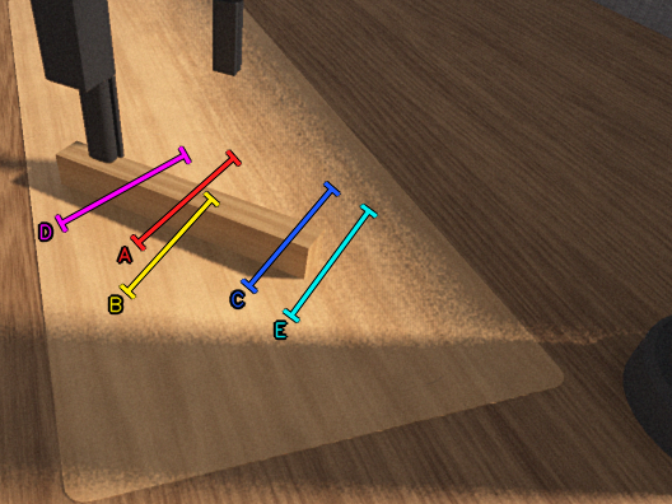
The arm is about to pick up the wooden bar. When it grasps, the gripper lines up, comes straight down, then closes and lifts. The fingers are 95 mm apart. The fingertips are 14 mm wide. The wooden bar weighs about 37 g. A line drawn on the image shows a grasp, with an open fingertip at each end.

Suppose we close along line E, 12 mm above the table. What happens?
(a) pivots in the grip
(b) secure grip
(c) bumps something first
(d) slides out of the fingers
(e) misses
e
